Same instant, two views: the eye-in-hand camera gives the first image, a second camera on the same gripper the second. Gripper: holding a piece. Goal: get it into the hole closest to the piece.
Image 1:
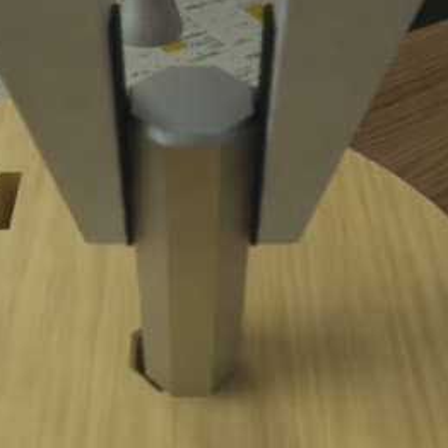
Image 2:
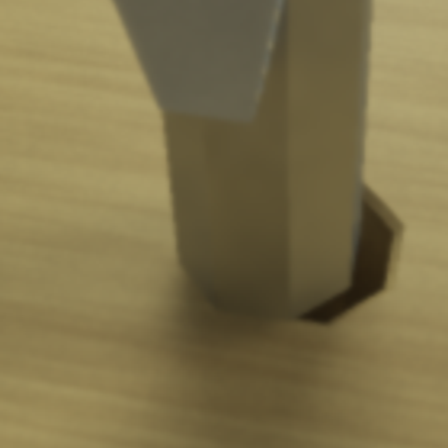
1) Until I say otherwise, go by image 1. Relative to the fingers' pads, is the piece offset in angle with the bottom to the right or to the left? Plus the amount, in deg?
0 deg
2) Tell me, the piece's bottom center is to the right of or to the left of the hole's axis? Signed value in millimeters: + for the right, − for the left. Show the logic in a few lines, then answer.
Bottom at [191, 362], hole at [180, 350]
Gap along the axis ≈ 0.3 mm
Pushed straight in, it lands at [191, 362]
Its miss has a component of 11.1 px to the right
Scale that way ≈ 4.91 px/mm
Offset = 11.1 / 4.91 = 2.3 mm
Final answer: +2.3
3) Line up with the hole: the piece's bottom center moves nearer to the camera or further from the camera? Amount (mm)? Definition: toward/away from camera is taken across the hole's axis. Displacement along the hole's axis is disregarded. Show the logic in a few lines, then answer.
Image 1: bottom at [191, 362], hole at [180, 350]
Image 2: bottom at [269, 251], hole at [304, 241]
Let g be the gap along the axis, d the offset away from image 1's camera, and s the offset to the right in image 1
s ≈ 2.3 mm
In image 1 it looks -2.4 mm out along the axis: 0.63 g + 0.78 d - 0.01 s = -2.4
In image 2 it looks -3.6 mm across the axis (right is positive): 0.99 d - 0.13 s = -3.6
Solving: g = 0.4 mm, d = -3.3 mm
Final answer: 3.3 mm further
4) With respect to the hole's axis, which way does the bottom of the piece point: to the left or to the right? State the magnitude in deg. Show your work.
Bottom at [191, 362]
50 mm back along its center line: [192, 160]
If it were straight, that would be at [191, 157]
The difference has a component of 0.2 px to the right
At about 6.72 px/mm, that's 0.2 / 6.72 = 0.0 mm
Its upper end leans asin(0.0 / 50) = 0° that way
Final answer: 0 deg
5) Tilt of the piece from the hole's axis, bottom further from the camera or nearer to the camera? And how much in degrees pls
1 deg further
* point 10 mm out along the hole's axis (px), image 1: [179, 318]
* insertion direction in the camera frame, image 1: [0.00, 0.63, 0.78]
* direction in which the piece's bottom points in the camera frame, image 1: [0.00, 0.62, 0.79]
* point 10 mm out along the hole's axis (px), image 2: [306, 180]
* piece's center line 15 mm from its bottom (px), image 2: [267, 157]
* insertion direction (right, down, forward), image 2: [0.01, 0.64, 0.77]
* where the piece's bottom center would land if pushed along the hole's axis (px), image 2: [269, 253]
